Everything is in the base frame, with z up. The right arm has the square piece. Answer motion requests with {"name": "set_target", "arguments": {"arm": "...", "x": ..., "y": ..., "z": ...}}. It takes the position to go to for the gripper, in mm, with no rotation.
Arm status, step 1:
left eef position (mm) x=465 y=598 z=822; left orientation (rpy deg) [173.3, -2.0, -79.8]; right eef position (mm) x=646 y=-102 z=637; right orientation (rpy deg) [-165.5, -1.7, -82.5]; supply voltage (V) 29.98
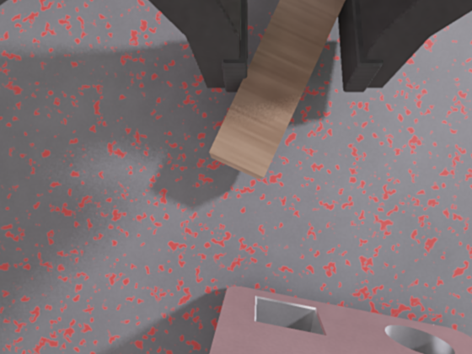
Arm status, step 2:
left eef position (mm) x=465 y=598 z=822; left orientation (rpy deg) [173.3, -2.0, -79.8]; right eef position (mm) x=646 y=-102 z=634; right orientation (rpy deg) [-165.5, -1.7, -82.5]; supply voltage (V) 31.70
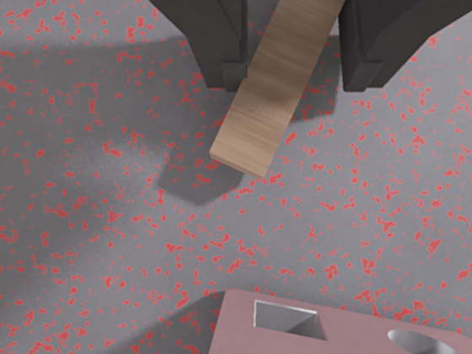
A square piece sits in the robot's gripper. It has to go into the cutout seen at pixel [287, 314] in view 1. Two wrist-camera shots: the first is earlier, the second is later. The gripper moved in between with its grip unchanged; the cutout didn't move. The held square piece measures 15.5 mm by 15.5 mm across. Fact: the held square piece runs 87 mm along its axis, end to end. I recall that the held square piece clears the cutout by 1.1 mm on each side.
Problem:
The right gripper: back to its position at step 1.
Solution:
{"name": "set_target", "arguments": {"arm": "right", "x": 646, "y": -102, "z": 637}}
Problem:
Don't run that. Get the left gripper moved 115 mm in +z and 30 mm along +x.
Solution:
{"name": "set_target", "arguments": {"arm": "left", "x": 495, "y": 598, "z": 937}}
